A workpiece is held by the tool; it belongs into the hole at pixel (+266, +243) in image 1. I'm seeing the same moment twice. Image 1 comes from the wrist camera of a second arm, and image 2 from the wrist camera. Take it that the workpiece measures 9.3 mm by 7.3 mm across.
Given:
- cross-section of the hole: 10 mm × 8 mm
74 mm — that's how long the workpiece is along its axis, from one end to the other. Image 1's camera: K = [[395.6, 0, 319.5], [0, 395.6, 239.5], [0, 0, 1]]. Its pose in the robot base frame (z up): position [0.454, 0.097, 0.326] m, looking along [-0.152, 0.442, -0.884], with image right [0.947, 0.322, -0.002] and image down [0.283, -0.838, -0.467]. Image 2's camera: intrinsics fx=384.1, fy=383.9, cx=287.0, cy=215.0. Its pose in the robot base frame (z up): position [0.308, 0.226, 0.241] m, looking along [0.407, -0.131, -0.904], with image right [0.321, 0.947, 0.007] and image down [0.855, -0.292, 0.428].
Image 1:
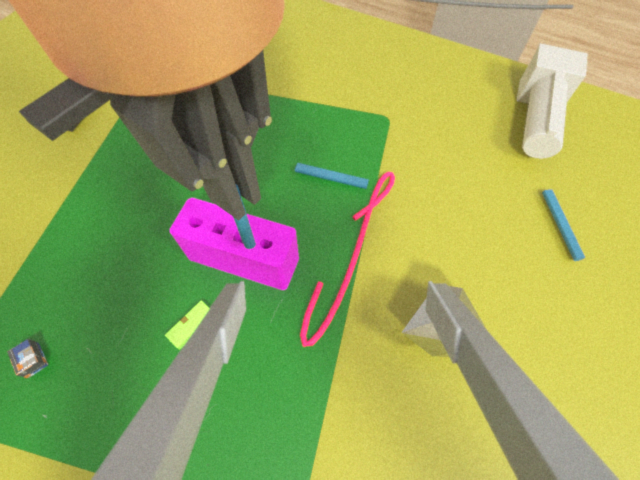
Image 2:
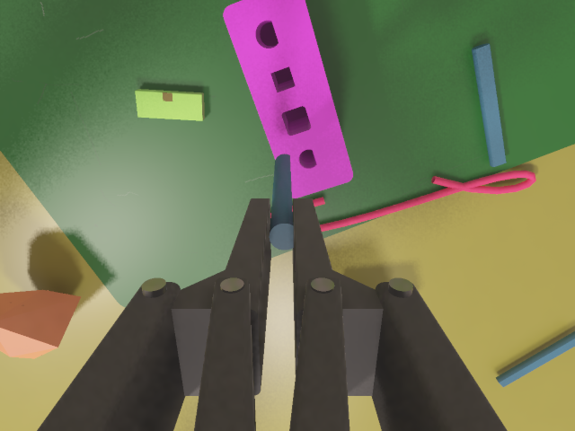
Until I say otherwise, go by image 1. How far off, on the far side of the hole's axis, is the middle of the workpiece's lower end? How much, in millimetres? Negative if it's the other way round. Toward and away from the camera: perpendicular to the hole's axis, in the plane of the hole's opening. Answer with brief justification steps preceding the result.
Image 1: tip at (249, 243), hole at (266, 243)
Image 2: tip at (284, 163), hole at (308, 159)
Let g be the gap along the axis, d the offset away from image 1's camera, and s the offset to the right in image 1
s ≈ -11.9 mm
In image 1 it looks 2.7 mm out along the axis: 0.48 g + 0.88 d + 0.04 s = 2.7
In image 2 it looks -0.4 mm out along the axis: 0.3 g - 0.67 d + 0.68 s = -0.4
Solving: g = 15.2 mm, d = -4.7 mm
So: -4.7
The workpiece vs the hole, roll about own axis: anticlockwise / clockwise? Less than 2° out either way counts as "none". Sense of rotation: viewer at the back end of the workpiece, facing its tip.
Clockwise
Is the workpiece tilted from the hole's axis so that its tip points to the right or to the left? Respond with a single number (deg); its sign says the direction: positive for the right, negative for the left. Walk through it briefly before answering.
Tip at (249, 243)
30 mm back along its center line: (242, 223)
If it were straight, that would be at (242, 223)
The difference has a component of 0.0 px to the right
At about 1.5 px/mm, that's 0.0 / 1.5 = 0.0 mm
Its back end leans asin(0.0 / 30) = 0° that way
So: 0
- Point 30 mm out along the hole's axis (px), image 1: (261, 224)
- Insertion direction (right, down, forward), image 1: [0.00, 0.47, 0.88]
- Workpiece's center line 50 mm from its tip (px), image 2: (284, 205)
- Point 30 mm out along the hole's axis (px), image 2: (312, 178)
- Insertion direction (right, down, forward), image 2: [-0.01, -0.43, 0.90]
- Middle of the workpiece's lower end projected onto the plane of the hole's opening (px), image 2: (284, 154)
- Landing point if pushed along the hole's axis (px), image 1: (253, 252)
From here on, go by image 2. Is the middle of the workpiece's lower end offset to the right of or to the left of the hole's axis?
Left
